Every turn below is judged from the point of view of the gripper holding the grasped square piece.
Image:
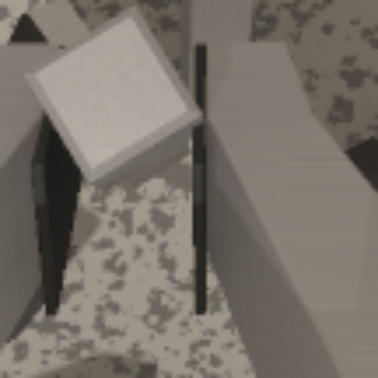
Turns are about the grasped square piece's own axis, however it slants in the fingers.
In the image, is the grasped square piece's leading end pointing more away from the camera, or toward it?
Away

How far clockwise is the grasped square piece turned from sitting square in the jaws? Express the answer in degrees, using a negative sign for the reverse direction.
-31

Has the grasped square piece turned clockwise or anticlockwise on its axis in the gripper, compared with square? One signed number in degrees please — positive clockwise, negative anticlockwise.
-31
